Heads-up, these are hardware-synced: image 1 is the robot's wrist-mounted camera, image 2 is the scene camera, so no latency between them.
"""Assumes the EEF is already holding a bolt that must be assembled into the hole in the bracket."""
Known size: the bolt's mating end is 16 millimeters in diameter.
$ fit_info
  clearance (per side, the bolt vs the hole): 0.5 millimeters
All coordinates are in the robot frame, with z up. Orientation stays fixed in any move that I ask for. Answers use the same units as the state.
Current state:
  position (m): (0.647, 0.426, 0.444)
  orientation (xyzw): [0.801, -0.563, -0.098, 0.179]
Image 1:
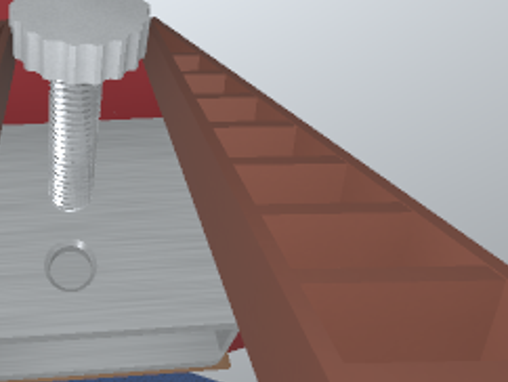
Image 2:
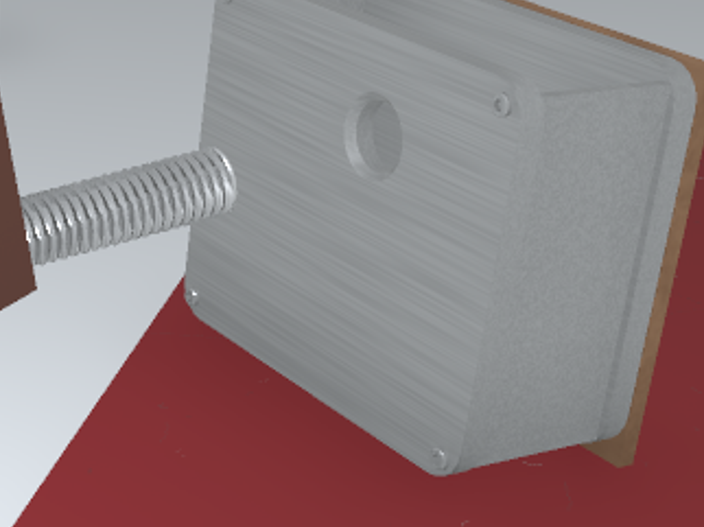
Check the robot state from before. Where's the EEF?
(0.647, 0.426, 0.444)
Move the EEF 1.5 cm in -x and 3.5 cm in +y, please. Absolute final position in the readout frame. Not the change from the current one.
(0.632, 0.461, 0.444)
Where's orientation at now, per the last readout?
[0.801, -0.563, -0.098, 0.179]
